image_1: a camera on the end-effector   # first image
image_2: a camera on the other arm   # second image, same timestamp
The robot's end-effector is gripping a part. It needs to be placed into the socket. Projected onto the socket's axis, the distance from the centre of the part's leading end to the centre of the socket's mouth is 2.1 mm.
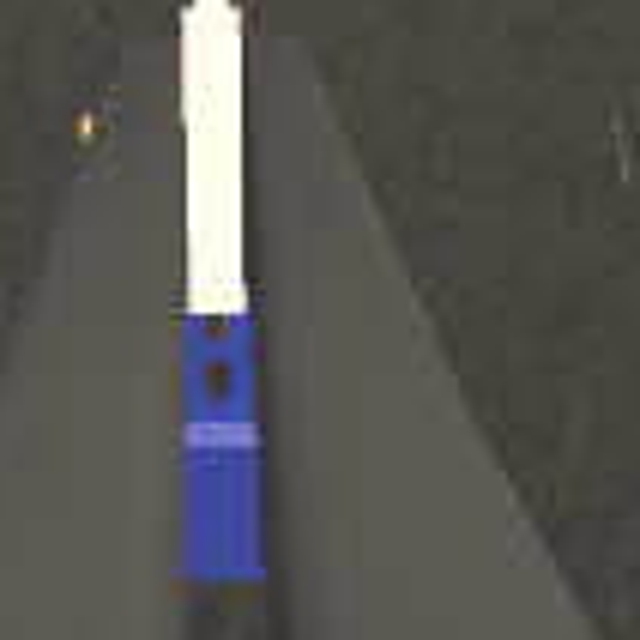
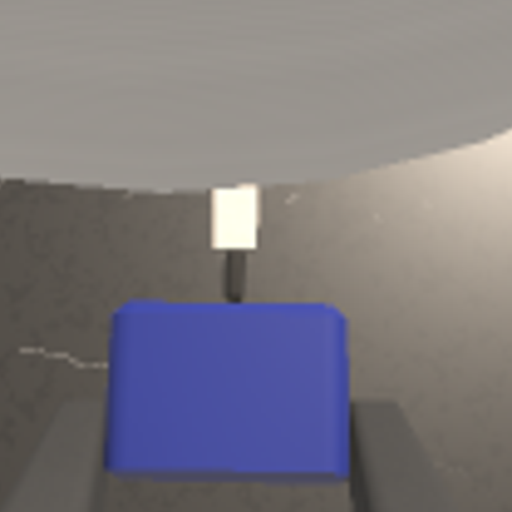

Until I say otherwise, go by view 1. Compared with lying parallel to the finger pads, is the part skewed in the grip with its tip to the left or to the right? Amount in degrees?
0.2° left

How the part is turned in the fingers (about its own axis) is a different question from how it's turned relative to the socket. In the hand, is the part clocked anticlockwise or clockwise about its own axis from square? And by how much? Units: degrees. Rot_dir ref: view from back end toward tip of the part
Can't tell exactly from this view: probably between 5.0° clockwise and 35.0° anticlockwise. A closer look or another angle would help.

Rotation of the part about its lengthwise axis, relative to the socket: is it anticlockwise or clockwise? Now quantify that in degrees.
Hard to tell from this view: somewhere between 30.0° clockwise and 10.0° anticlockwise. I'd look again from closer, or from another side.

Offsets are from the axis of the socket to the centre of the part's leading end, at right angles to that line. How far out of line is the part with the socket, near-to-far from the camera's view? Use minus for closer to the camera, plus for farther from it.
+4 mm

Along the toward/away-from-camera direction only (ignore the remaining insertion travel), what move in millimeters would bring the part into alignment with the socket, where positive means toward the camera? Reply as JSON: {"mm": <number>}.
{"mm": 4}

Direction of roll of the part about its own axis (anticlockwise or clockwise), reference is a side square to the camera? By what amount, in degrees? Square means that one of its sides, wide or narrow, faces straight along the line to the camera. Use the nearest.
Can't tell exactly from this view: probably between 26.0° clockwise and 13.0° anticlockwise. I'd look again from closer, or from another side.

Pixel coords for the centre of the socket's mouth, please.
[217, 378]

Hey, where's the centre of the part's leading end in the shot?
[217, 329]

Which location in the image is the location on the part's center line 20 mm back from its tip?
[213, 135]

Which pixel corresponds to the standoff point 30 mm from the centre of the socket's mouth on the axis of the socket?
[211, 77]

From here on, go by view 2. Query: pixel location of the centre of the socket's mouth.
[232, 312]

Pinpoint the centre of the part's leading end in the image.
[234, 298]

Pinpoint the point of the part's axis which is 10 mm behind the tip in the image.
[236, 205]

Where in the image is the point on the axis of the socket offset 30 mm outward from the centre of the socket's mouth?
[238, 36]

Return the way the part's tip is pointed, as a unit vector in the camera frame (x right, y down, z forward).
[-0.03, 0.96, -0.28]

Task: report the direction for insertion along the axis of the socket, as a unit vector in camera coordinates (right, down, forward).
[-0.02, 0.96, -0.28]

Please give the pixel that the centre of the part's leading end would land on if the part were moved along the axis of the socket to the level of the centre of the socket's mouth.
[234, 318]

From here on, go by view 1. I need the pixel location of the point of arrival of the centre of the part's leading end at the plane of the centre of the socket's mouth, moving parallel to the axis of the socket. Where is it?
[217, 348]

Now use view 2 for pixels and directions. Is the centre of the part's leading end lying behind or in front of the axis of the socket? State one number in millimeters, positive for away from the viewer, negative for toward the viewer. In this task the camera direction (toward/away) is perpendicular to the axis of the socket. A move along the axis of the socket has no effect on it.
4

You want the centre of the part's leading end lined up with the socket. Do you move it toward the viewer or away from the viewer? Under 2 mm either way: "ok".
toward
